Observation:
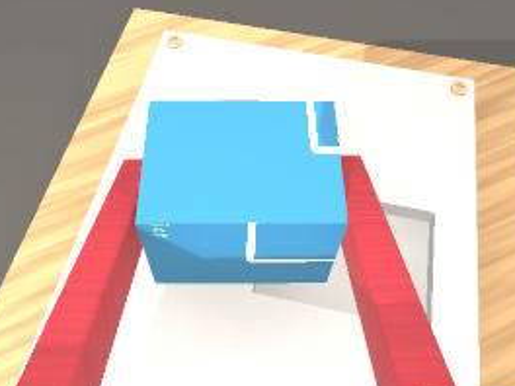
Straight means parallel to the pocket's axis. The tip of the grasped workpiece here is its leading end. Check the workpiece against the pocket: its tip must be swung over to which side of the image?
Right
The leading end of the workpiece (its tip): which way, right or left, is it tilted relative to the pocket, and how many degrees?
Left, 2°
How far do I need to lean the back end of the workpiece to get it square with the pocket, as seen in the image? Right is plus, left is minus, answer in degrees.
-2°
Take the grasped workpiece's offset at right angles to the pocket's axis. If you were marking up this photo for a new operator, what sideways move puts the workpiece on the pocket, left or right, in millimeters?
Right, 30.0 mm
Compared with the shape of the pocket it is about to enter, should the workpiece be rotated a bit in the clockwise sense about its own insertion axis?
Yes
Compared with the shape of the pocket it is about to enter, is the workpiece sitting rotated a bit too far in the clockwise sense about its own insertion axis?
No
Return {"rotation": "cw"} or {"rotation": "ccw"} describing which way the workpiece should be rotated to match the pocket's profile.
{"rotation": "cw"}
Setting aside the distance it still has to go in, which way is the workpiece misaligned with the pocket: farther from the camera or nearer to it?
Farther
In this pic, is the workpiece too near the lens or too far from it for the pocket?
Too far
